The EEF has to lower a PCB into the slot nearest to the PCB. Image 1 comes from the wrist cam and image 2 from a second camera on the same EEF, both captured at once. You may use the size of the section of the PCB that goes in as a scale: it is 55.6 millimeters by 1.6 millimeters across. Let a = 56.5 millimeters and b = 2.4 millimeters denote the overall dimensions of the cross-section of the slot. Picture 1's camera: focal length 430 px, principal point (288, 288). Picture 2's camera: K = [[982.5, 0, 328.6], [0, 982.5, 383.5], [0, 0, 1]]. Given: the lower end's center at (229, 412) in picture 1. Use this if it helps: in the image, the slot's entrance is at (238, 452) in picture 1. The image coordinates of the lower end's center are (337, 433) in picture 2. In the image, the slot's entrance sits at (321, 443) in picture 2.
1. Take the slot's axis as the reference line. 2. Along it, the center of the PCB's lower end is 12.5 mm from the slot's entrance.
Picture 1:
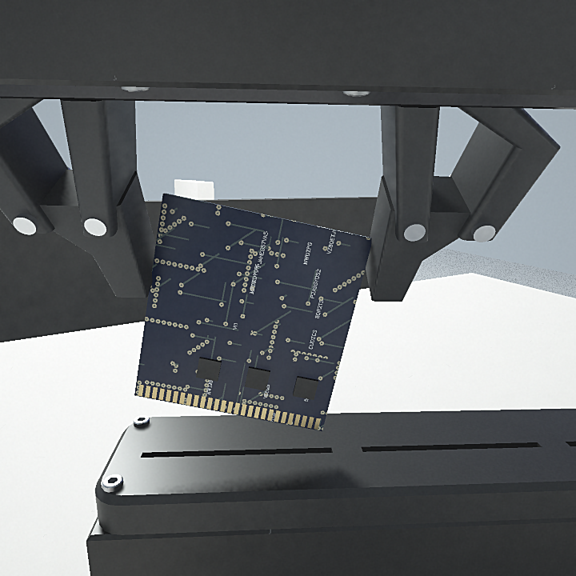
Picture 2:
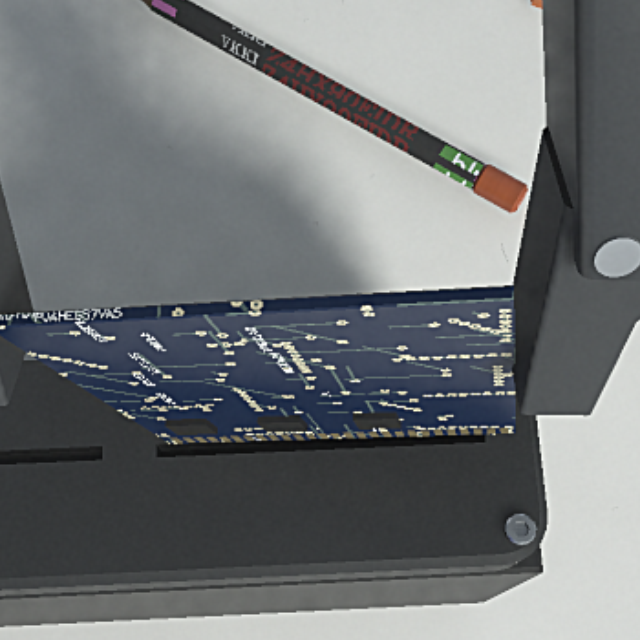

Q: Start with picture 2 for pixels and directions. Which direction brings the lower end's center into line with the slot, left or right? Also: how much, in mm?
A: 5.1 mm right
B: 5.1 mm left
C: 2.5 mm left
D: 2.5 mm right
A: C
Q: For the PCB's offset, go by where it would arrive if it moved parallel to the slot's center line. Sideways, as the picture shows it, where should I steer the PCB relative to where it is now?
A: Further left
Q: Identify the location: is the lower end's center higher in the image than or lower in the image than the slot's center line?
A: lower
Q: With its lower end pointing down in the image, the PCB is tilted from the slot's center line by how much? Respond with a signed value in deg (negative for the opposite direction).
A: -1.1
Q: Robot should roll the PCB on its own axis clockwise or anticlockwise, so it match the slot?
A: anticlockwise
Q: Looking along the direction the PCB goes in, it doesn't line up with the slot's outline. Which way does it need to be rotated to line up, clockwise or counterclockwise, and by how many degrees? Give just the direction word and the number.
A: counterclockwise 3.6
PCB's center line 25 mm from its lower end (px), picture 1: (245, 334)
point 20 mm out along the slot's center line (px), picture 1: (237, 392)
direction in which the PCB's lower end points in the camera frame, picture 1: [-0.21, 0.95, 0.24]
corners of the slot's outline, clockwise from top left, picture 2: (156, 443), (484, 428), (485, 442), (156, 457)
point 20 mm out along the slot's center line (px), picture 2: (321, 411)
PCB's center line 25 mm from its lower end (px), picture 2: (305, 392)
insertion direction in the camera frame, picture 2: [-0.01, 0.29, 0.96]
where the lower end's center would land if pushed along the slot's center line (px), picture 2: (335, 451)
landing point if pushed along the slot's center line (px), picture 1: (230, 449)
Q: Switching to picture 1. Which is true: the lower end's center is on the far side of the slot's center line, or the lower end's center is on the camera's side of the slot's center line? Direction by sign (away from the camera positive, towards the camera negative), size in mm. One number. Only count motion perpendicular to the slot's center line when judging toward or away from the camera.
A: 1.8
